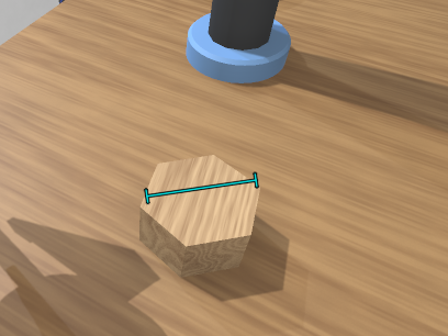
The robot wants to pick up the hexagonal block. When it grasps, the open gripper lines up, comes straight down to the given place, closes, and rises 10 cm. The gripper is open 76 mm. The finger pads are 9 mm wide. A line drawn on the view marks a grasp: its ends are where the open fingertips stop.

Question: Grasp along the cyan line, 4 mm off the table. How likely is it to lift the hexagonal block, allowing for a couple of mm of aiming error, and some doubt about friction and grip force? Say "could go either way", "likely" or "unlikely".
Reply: unlikely
